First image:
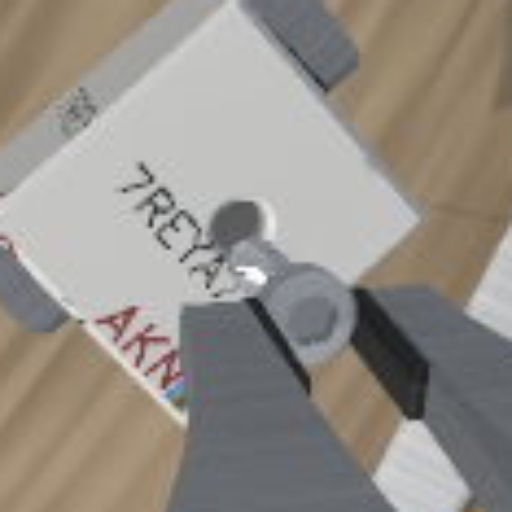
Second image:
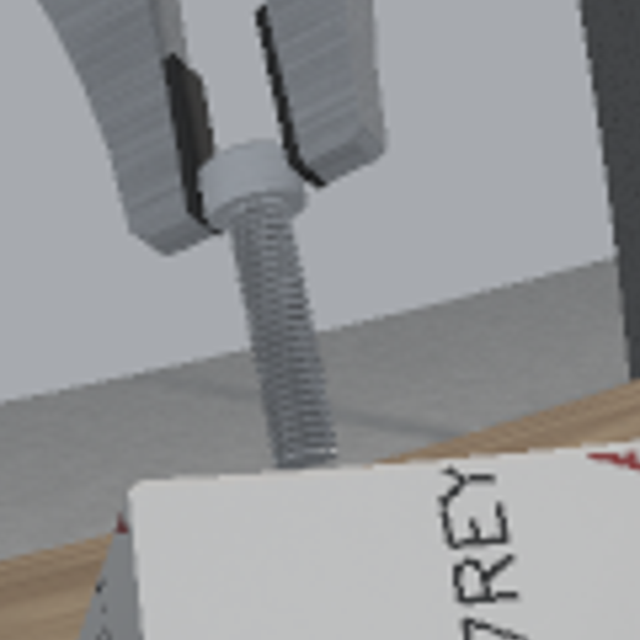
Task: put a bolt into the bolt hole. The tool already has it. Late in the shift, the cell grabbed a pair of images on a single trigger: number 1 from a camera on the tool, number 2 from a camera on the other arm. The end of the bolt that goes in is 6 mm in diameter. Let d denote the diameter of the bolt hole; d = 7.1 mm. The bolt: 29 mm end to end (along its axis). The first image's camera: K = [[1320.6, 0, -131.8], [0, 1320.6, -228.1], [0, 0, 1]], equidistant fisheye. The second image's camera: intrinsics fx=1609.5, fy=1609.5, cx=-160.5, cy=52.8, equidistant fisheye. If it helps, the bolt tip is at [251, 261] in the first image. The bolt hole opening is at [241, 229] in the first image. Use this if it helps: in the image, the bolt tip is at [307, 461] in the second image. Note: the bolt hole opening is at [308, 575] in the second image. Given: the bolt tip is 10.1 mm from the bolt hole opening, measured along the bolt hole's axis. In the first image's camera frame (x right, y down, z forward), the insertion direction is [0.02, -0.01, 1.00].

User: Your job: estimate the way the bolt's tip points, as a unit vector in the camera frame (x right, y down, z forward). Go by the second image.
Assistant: [0.09, 0.87, -0.49]
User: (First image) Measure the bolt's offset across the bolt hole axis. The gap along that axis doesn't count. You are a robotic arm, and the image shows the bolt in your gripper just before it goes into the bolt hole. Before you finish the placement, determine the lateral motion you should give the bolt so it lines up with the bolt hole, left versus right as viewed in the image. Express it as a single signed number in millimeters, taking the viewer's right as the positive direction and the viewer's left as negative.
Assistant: +1.4 mm
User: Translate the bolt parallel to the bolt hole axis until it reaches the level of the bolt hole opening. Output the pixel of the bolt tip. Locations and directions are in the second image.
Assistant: [324, 570]
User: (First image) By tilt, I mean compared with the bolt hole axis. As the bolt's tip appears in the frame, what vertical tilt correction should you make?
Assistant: Tip tilted up
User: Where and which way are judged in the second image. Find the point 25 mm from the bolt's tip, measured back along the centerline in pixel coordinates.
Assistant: [254, 196]
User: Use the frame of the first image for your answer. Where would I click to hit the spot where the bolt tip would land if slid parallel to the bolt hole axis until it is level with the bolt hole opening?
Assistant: [230, 231]
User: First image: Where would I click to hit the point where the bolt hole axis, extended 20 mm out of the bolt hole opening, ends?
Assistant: [286, 292]
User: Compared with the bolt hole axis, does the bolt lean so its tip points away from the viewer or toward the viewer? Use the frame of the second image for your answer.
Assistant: Away
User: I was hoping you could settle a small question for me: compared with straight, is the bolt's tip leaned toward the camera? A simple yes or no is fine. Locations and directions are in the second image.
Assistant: No
